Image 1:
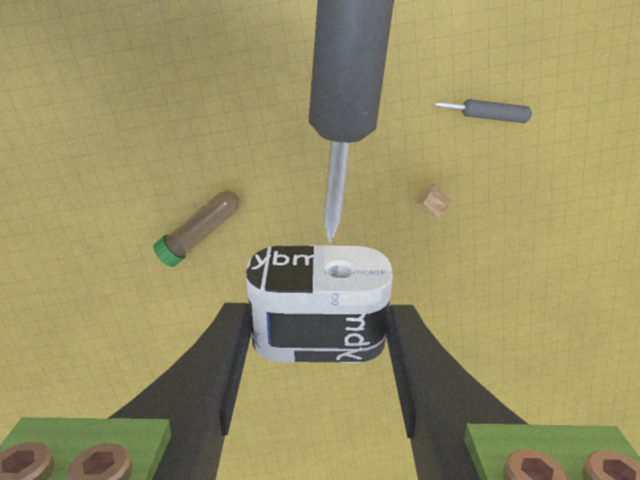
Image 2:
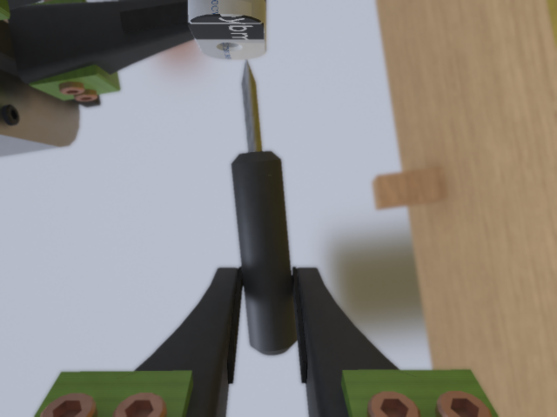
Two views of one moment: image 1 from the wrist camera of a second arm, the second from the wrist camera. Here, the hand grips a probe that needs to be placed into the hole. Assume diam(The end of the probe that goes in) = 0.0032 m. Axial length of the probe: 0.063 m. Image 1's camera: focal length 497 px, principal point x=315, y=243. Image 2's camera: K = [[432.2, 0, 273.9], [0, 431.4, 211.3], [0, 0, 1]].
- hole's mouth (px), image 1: x=339, y=269
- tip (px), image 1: x=329, y=242
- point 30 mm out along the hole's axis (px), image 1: x=346, y=95
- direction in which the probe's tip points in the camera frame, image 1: [-0.08, 0.89, 0.45]
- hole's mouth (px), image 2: x=229, y=47
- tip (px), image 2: x=246, y=59
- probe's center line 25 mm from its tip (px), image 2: x=257, y=180
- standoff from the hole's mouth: 3.1 mm
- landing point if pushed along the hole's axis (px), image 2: x=246, y=44
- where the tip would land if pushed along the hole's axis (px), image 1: x=329, y=257
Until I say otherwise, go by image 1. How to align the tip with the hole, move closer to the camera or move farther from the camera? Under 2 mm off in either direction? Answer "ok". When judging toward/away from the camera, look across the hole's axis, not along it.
closer
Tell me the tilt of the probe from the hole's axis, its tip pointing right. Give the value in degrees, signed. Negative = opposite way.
-4.2
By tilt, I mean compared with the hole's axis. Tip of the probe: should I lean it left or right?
Right.
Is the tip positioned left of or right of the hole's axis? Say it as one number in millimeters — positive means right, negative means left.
-1.9
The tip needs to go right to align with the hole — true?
yes
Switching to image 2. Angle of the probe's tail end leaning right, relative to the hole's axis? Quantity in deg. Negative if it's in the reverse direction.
5.6
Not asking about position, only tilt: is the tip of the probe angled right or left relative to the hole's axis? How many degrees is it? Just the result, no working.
5.6° left
